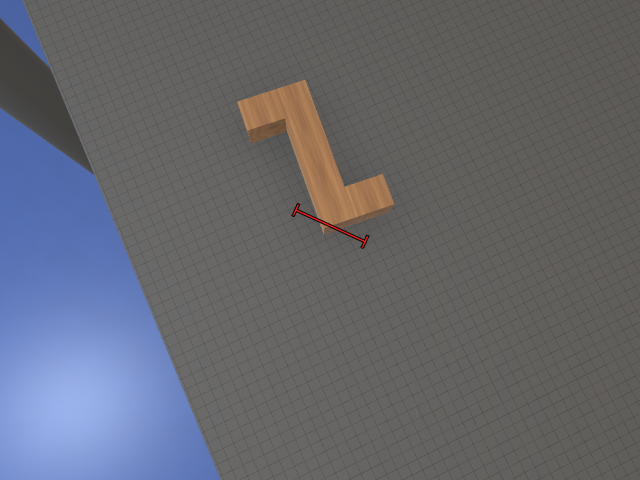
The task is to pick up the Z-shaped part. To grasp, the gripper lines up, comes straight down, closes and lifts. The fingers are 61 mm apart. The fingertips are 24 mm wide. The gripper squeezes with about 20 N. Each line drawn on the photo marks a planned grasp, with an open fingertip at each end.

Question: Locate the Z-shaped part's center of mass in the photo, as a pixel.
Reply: (314, 158)
